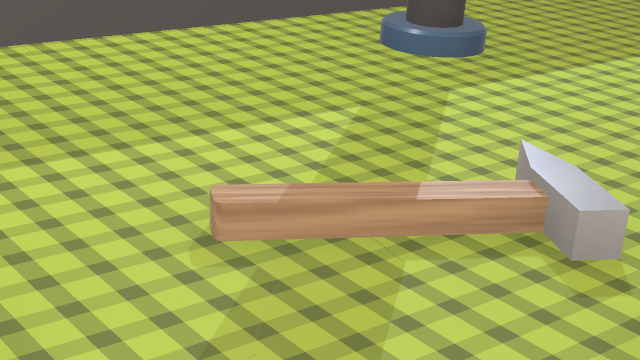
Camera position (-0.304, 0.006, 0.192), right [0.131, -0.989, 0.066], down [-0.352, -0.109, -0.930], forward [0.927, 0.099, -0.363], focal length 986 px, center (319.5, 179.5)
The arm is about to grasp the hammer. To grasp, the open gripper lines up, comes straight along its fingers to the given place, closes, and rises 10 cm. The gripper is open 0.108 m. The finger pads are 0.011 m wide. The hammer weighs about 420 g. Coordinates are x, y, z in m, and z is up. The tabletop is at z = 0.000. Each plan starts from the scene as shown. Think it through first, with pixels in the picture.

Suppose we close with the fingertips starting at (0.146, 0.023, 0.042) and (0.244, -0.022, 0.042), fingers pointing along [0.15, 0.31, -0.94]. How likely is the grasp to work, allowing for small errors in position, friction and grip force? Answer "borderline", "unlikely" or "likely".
Open fingertips: (386, 134) and (478, 89)
Their height above the table: 0.042 m
Way in: clear.
Between the pads: nothing. They close 0.045 m to the side of it.
Answer: unlikely

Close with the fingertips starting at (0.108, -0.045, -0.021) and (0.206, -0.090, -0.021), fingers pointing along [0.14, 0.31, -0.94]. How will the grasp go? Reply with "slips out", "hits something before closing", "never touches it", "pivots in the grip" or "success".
Open fingertips: (516, 307) and (589, 232)
Their height above the table: -0.021 m
Way in: a finger hits the table at (620, 202).
Answer: hits something before closing
